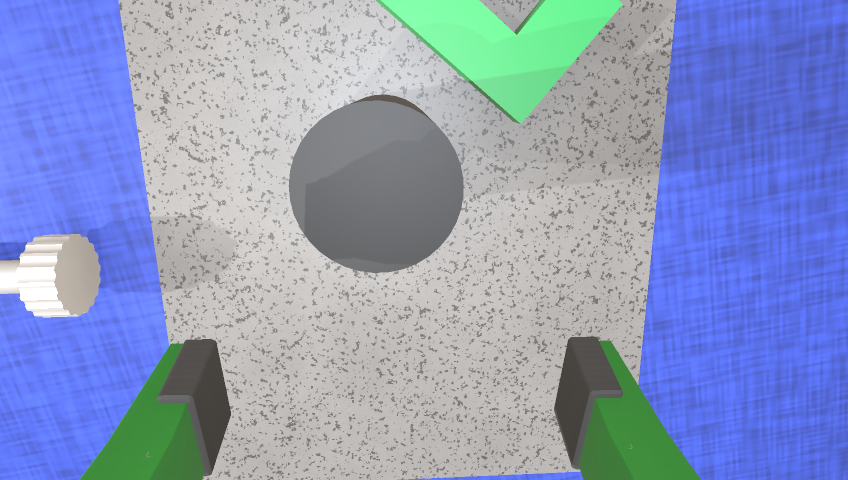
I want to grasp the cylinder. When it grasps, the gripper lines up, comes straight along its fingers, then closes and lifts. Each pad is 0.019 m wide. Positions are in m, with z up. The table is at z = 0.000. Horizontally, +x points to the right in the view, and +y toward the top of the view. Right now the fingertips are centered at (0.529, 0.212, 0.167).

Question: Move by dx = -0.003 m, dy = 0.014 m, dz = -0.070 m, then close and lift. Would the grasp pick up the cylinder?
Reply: Yes

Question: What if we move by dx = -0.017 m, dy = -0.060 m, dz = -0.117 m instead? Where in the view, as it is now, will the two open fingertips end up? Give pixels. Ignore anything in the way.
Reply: (275, 367) and (438, 365)
